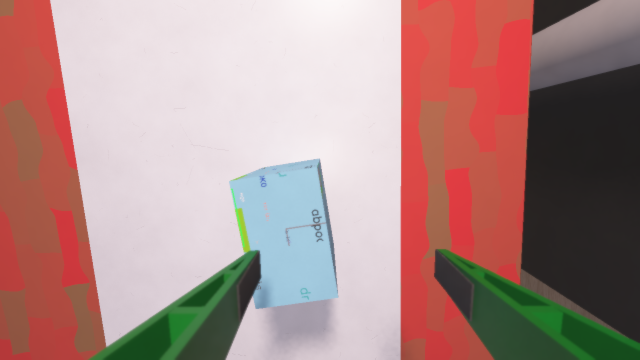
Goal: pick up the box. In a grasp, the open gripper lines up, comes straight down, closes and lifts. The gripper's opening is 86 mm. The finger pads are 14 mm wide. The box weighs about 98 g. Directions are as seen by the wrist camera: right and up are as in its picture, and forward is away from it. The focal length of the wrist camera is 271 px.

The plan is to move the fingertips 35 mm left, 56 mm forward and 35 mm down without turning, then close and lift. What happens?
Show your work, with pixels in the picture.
Open fingertips: (228, 288) and (351, 288)
Their height above the table: 70 mm
Way in: clear.
The fingers overlap it by 20 mm from their tips.
Width at the pads: 52 mm
Once gripped, the pads press on it head-on.
Weight: about 98 g
Center of mass: (293, 220), 40 mm horizontally from the middle of where it's gripped
The pads can hold that.
Answer: It's held firmly, and lifts cleanly.

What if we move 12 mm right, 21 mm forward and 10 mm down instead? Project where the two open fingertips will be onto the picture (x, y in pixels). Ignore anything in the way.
(289, 270) and (439, 269)

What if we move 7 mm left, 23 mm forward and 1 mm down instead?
(257, 254) and (405, 253)

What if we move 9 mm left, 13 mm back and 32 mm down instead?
(233, 342) and (425, 342)
